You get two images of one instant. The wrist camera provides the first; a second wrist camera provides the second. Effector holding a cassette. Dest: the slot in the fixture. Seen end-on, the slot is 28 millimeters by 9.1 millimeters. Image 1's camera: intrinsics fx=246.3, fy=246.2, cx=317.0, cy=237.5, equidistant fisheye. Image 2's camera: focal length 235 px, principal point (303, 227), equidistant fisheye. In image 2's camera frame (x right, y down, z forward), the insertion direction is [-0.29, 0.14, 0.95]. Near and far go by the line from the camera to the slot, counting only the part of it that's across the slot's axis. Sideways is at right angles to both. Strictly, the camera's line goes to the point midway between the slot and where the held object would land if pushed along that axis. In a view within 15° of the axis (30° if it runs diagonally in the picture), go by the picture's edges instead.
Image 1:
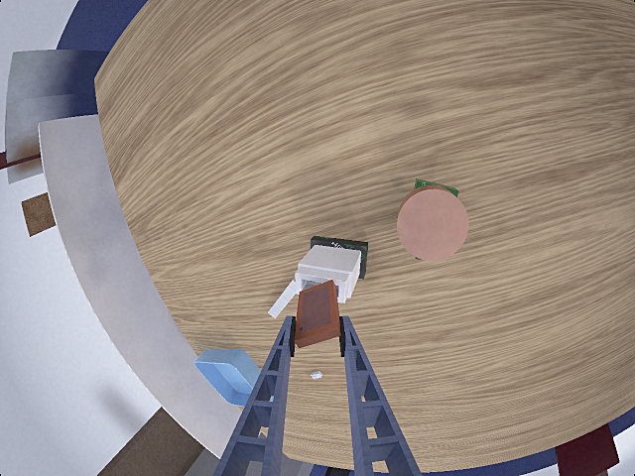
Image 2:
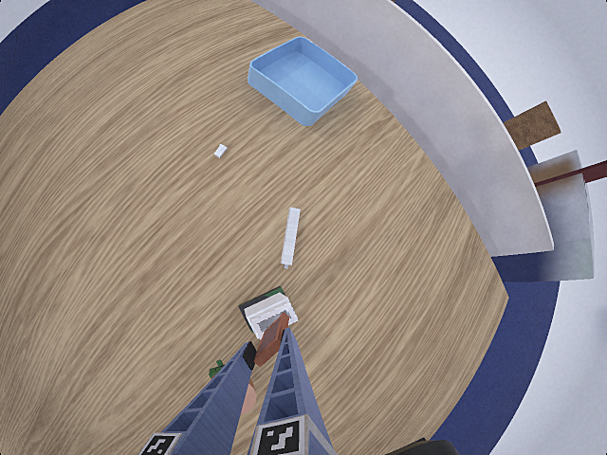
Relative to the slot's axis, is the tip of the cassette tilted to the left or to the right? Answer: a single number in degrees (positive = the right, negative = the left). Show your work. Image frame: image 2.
Tip at (276, 324)
30 mm back along its center line: (272, 340)
If it were straight, that would be at (284, 334)
The difference has a component of 11.8 px to the left
At about 1.36 px/mm, that's 11.8 / 1.36 = 8.7 mm
Its back end leans asin(8.7 / 30) = 17° that way, so its tip points to the right
Answer: 17
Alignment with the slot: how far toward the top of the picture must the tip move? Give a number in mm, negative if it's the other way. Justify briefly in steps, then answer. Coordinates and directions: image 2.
Tip at (276, 324), slot at (274, 321)
Gap along the axis ≈ 4.4 mm
Pushed straight in, it lands at (275, 323)
Its miss has a component of 2.0 px toward the bottom of the picture
Scale that way ≈ 1.1 px/mm
Offset = 2.0 / 1.1 = 1.8 mm
Answer: 1.8
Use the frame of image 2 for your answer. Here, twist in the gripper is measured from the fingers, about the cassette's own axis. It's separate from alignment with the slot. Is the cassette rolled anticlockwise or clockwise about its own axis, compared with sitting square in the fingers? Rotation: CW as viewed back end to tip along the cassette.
anticlockwise
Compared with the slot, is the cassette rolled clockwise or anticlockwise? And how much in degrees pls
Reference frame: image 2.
24 deg anticlockwise
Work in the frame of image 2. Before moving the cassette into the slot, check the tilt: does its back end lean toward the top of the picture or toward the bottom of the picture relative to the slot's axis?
down
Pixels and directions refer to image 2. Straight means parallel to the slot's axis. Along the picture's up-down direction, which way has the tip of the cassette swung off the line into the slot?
Upward
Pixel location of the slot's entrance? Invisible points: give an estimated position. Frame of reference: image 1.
(319, 288)
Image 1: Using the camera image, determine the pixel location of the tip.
(317, 289)
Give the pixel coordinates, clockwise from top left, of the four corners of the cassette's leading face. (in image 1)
(299, 291), (332, 279), (336, 286), (303, 298)
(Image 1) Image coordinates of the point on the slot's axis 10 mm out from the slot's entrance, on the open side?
(314, 295)
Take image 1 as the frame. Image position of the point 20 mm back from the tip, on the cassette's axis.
(317, 306)
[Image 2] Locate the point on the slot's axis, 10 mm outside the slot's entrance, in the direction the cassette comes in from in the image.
(276, 324)
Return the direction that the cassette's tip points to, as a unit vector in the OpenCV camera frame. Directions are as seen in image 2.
[0.00, 0.00, 1.00]
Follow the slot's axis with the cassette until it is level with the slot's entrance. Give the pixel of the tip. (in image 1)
(319, 286)
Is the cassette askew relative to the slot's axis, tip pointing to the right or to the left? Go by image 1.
left
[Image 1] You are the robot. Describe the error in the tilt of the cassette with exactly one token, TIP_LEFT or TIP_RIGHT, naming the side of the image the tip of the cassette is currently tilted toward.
TIP_LEFT
